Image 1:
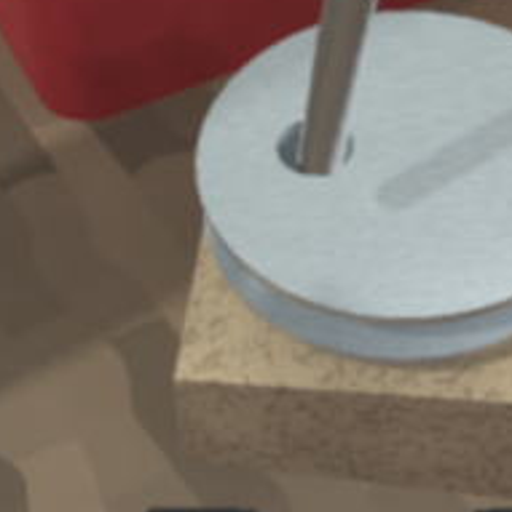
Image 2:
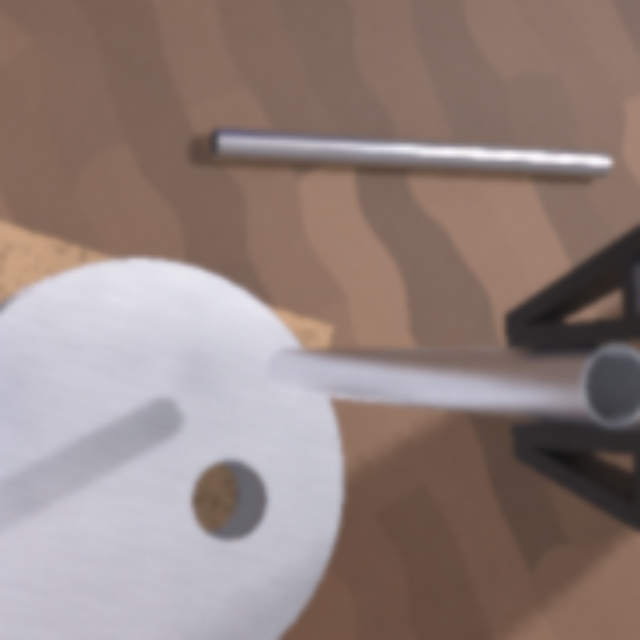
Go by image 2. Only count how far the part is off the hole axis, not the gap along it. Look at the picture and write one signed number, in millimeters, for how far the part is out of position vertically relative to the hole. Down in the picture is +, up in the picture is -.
-30 mm

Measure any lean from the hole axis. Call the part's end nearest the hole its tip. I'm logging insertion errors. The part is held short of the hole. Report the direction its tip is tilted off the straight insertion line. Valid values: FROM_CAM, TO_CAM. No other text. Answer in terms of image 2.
FROM_CAM

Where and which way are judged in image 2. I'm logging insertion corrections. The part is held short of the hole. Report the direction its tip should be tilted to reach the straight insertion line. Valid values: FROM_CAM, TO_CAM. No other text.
TO_CAM

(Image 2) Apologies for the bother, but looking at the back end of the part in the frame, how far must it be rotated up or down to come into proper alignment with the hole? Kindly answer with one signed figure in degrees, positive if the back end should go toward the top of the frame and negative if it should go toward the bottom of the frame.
+2.5°

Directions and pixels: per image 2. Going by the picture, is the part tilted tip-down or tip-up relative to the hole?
tip-up

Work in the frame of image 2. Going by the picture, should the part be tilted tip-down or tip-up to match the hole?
tip-down
